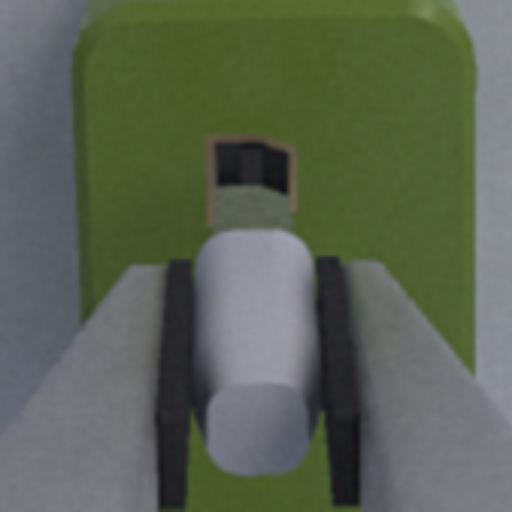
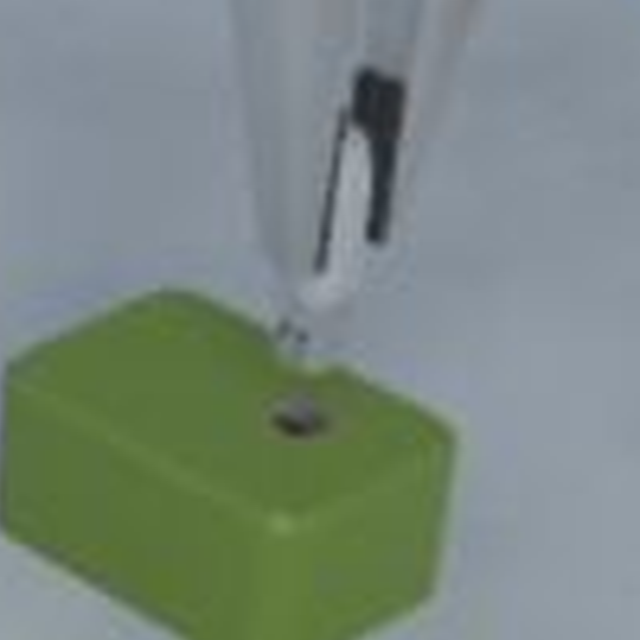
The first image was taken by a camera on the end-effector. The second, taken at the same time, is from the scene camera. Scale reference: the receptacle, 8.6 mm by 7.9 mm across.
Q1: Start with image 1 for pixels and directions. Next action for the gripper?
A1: It's lined up and straight, so push it straight in.

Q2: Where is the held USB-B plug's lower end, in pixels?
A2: (253,223)

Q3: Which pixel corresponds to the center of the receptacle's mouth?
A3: (251,180)

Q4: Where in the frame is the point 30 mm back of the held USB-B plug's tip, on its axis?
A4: (256,385)

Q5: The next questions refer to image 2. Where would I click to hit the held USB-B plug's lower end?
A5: (305,360)

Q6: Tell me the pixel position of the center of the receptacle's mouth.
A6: (297,421)

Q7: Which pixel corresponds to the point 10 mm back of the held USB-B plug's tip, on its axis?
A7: (313,299)

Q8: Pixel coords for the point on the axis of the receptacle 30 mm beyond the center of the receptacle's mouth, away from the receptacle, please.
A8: (321,239)

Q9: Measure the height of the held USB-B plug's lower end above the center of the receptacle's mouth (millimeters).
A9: 10.3 mm

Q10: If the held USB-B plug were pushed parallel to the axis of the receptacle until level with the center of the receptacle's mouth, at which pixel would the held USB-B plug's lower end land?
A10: (297,421)

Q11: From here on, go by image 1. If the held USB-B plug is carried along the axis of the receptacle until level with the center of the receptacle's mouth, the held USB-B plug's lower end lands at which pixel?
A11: (252,180)
